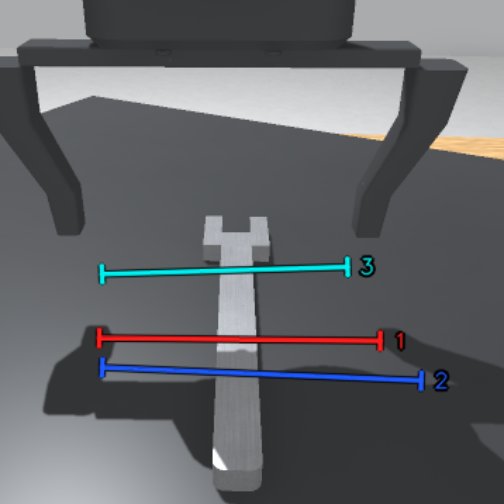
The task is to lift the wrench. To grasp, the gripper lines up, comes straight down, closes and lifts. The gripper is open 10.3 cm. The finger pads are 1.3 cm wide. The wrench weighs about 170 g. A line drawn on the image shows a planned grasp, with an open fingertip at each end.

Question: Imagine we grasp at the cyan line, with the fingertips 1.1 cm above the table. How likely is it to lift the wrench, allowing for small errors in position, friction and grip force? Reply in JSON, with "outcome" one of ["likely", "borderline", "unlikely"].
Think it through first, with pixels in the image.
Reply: Open fingertips: (102, 274) and (347, 266)
Way in: clear.
Between the pads: nothing. They close 0.3 cm short of it.
Answer: {"outcome": "unlikely"}
